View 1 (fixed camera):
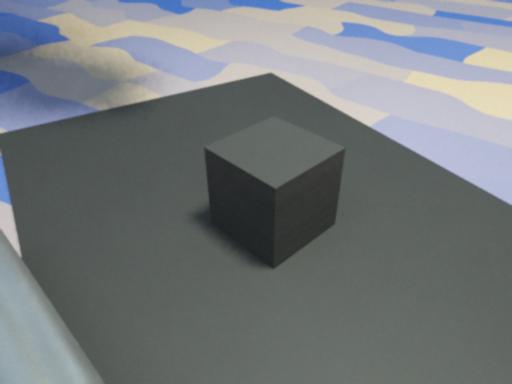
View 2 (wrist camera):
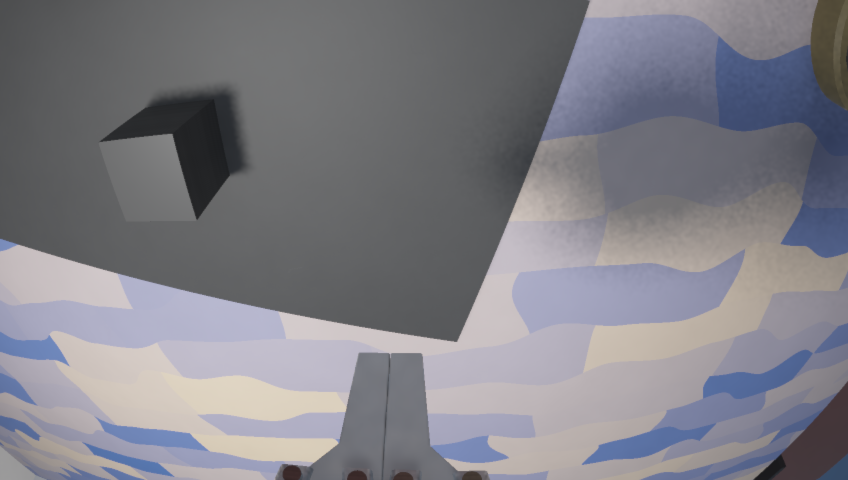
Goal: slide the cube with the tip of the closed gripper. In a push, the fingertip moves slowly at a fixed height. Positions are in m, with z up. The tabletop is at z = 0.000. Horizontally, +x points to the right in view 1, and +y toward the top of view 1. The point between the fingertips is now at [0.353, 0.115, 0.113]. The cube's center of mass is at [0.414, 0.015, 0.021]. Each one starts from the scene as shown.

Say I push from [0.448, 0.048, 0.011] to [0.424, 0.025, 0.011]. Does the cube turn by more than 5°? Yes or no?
No

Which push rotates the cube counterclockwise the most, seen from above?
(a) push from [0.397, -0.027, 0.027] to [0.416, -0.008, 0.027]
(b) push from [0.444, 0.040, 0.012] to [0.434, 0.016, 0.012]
(a)

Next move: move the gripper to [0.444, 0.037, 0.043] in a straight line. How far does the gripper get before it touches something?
All the way

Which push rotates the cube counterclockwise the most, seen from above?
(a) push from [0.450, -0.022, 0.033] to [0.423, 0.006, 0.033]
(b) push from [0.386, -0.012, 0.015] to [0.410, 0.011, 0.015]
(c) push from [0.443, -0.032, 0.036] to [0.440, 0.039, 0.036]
(c)

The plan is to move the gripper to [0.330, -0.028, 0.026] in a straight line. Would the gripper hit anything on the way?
No
